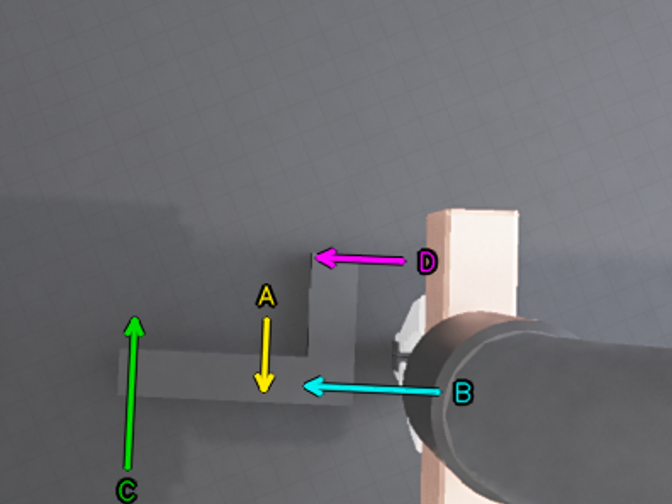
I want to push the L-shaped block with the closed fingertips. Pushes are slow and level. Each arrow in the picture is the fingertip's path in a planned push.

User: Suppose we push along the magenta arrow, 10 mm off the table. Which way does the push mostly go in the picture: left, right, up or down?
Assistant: left

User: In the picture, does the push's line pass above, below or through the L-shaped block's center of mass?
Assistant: Above it

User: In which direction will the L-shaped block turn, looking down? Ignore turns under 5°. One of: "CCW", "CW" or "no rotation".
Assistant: CCW
